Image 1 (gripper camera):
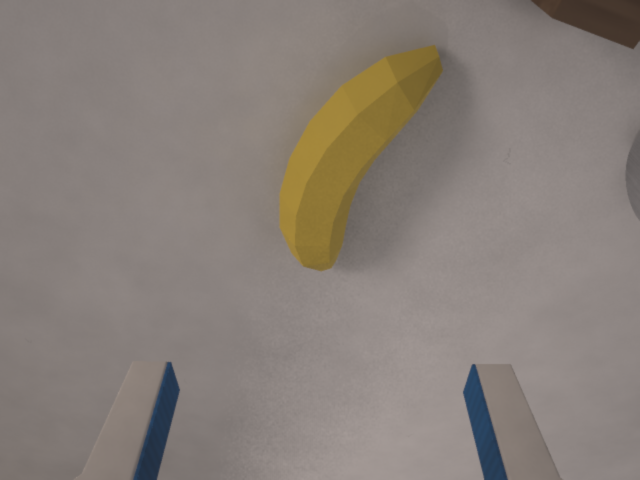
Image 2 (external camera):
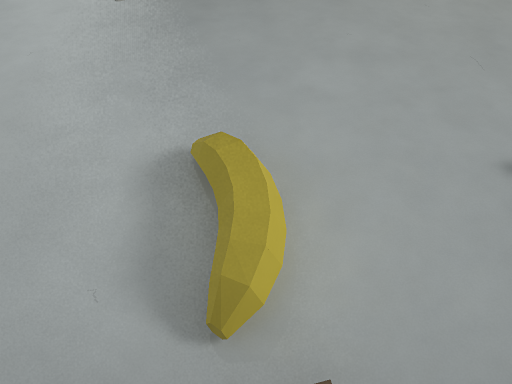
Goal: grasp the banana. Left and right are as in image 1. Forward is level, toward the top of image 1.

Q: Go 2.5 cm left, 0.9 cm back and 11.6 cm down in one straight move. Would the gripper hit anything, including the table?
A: Yes
